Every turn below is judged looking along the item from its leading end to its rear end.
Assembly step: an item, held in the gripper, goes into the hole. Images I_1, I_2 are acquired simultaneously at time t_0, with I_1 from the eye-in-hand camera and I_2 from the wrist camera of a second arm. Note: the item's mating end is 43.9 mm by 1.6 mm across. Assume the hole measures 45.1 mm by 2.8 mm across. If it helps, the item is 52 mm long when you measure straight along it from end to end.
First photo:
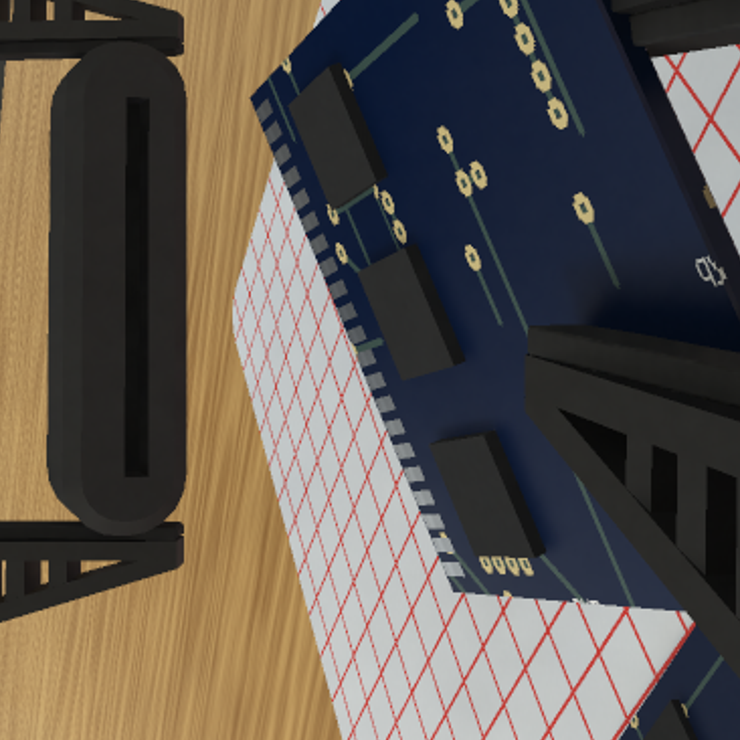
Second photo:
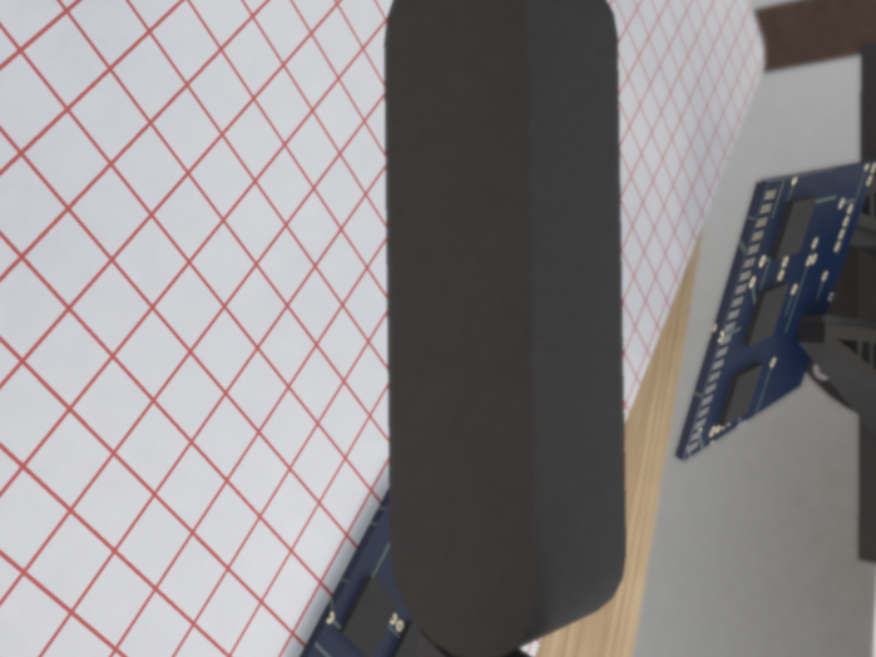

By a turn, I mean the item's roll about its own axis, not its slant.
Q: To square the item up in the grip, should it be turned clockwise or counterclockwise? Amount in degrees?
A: counterclockwise, 20°
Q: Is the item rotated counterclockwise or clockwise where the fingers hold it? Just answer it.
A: clockwise
